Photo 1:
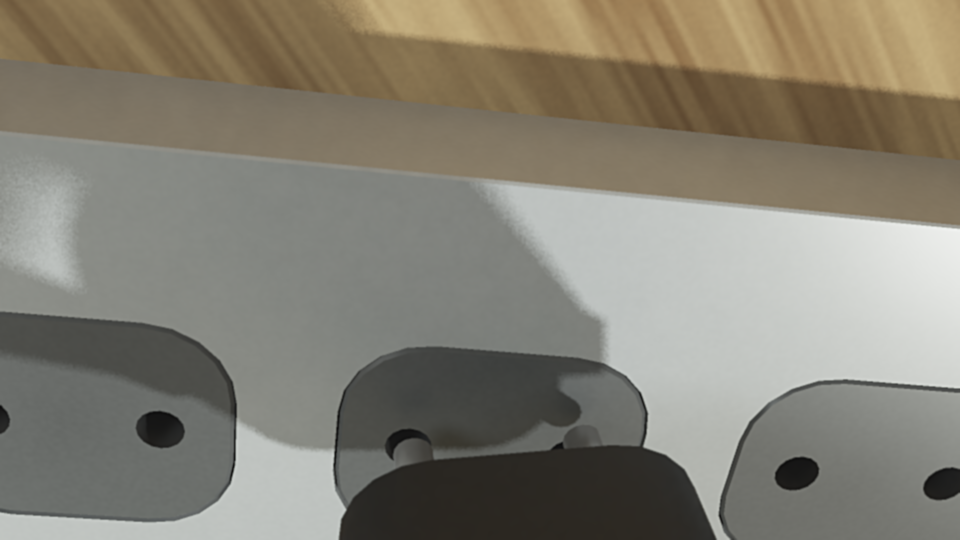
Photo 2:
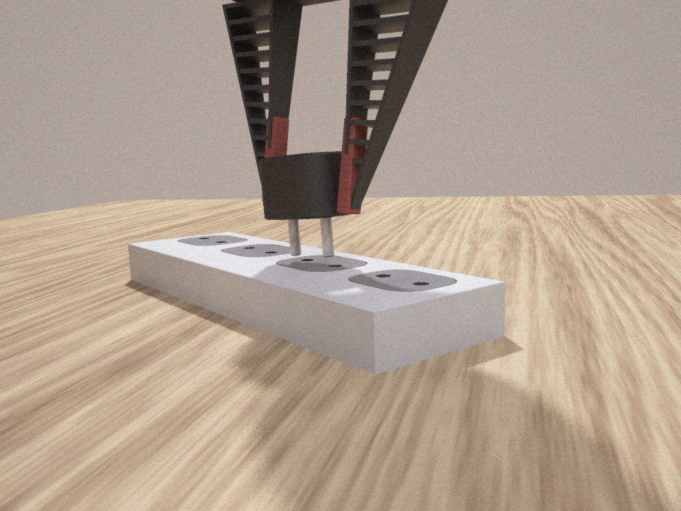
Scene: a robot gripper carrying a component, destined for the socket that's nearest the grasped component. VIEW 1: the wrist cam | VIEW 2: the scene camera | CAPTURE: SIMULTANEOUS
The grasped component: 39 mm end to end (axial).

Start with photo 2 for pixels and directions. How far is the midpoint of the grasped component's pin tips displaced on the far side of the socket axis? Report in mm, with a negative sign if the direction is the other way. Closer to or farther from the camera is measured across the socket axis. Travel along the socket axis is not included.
-2.2
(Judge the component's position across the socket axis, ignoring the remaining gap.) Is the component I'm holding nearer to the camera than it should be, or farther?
It's nearer than it should be.
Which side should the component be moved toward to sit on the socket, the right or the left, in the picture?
right
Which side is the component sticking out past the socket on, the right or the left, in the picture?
left
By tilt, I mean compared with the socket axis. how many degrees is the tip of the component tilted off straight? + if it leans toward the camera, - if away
+3.3°
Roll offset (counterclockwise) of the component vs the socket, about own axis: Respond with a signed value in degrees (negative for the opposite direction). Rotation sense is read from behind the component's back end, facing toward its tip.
7.7
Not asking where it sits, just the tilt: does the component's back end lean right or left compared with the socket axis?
left
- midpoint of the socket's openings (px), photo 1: (489, 452)
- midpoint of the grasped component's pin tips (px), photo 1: (497, 443)
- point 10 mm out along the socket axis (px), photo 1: (494, 513)
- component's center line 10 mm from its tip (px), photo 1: (510, 506)
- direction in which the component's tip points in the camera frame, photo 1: [-0.12, -0.52, 0.85]
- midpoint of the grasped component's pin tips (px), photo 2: (311, 255)
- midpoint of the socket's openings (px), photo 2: (321, 262)
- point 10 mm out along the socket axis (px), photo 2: (320, 237)
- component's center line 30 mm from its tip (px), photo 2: (305, 178)
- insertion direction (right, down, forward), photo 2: [0.03, 0.99, 0.17]
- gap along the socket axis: 3.3 mm
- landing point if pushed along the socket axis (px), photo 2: (312, 264)
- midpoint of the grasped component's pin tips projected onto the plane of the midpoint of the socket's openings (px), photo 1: (495, 425)
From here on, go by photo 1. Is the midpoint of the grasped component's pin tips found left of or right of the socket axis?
right
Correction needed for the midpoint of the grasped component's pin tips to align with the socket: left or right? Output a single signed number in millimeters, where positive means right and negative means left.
-1.0
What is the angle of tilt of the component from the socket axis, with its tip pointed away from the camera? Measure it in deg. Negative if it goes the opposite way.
-0.7
